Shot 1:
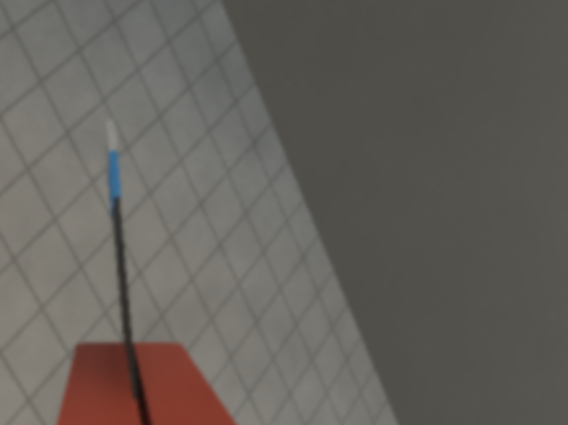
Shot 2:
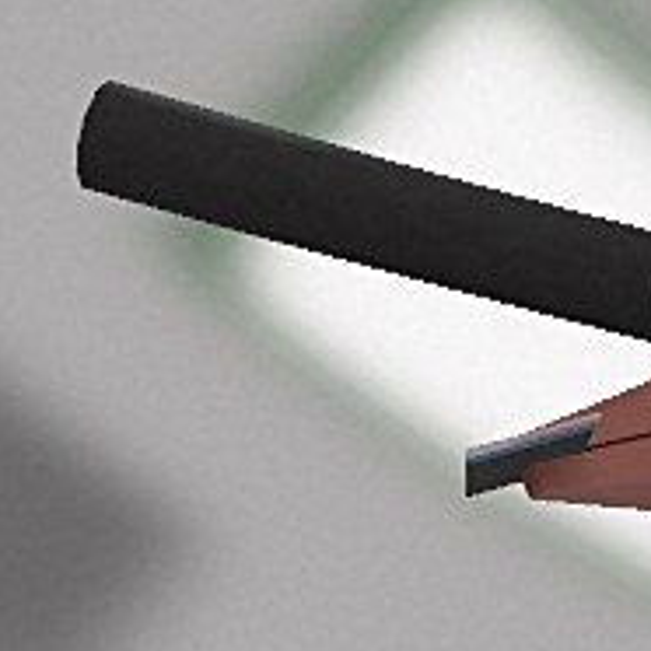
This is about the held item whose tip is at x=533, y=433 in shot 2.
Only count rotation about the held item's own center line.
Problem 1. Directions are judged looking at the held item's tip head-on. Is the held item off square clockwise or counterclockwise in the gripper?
Clockwise
